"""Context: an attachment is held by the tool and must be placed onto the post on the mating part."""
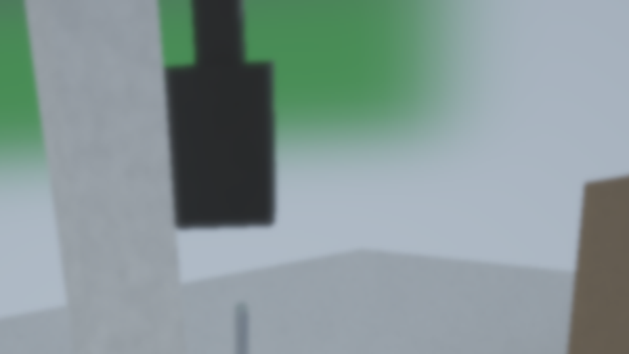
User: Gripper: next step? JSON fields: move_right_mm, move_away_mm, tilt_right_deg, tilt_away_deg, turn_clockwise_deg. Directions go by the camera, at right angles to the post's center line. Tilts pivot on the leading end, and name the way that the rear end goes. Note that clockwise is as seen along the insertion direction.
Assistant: {"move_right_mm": 1.1, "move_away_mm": -4.1, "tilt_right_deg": 2, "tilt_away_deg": 3, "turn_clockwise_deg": -3}
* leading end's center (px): [228, 217]
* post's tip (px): [241, 307]
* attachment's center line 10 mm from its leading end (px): [223, 107]
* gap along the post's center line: 8 mm
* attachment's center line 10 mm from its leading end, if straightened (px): [226, 107]
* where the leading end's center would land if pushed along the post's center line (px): [230, 299]
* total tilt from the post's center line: 3 degrees
